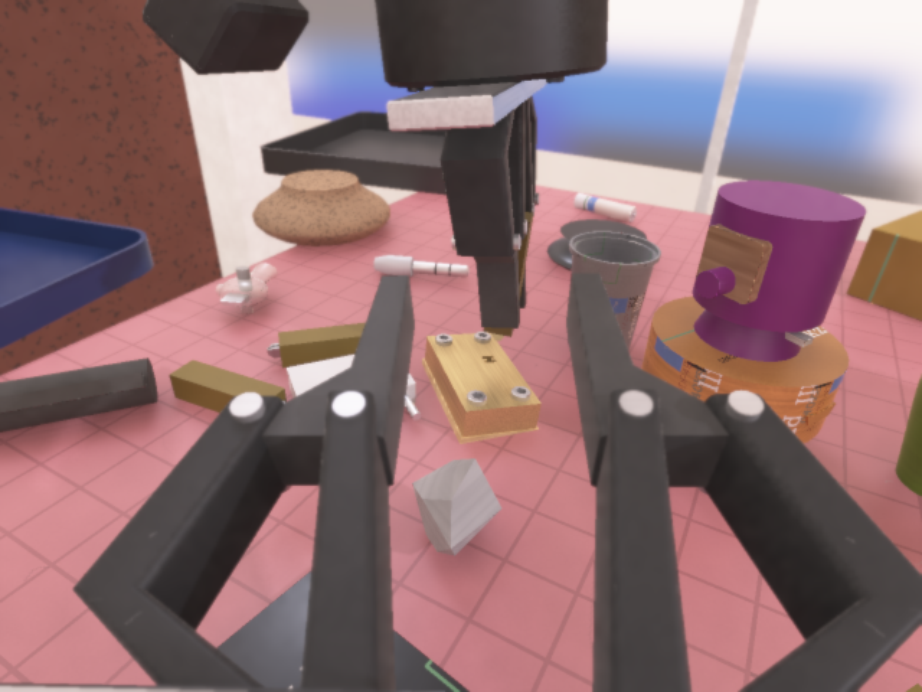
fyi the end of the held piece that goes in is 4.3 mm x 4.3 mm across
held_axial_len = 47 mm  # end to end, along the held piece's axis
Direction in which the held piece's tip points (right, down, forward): [-0.10, 0.87, 0.49]
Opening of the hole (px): (489, 359)
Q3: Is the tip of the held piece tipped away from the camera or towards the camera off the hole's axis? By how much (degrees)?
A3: Unclear from this view: somewhere between 19° towards and 15° away. I'd look again from closer, or from another side.
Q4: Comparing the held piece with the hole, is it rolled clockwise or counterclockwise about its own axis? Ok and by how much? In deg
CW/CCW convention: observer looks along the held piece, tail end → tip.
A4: Unclear from this view: probably between 54° clockwise and 4° counterclockwise. A closer look or another angle would help.
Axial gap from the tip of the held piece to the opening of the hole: 9.9 mm
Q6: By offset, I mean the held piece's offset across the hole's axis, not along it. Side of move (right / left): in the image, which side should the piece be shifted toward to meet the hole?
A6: Left
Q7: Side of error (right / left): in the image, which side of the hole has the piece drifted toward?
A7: Right
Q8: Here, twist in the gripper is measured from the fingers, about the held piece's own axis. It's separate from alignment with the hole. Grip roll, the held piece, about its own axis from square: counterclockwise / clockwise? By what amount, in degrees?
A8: Can't tell exactly from this view: somewhere between 11° clockwise and 47° counterclockwise. A closer look or another angle would help.
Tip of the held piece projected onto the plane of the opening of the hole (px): (494, 362)
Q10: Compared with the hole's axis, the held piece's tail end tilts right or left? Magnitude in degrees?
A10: Unclear from this view: somewhere between 27° left and 6° right. A closer look or another angle would help.
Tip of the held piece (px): (498, 339)
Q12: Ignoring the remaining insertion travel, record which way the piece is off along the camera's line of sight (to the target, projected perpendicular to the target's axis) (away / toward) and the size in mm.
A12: Toward, 1.7 mm
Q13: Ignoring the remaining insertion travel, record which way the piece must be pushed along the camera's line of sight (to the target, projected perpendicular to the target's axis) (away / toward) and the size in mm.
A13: Away, 1.7 mm
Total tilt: 0°
